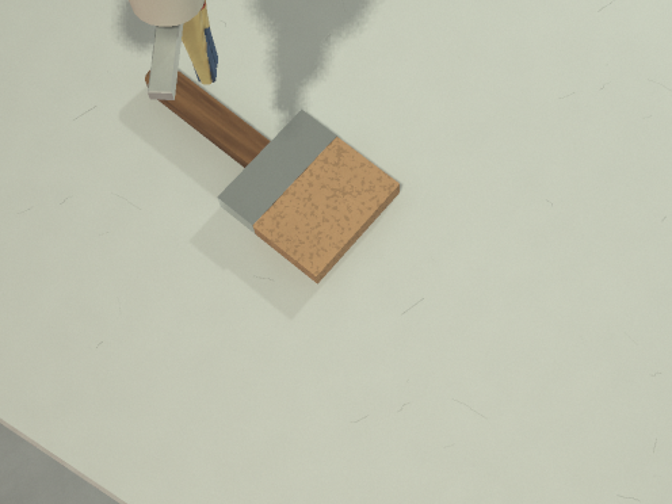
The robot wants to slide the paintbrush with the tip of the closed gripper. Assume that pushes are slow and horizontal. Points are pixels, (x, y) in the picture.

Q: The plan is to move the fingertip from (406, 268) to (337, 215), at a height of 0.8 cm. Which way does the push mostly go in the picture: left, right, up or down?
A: left

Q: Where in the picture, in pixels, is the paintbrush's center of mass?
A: (277, 170)

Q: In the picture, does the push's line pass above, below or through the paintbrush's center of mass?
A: Through it

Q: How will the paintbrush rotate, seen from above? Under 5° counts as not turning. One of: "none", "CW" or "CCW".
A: none
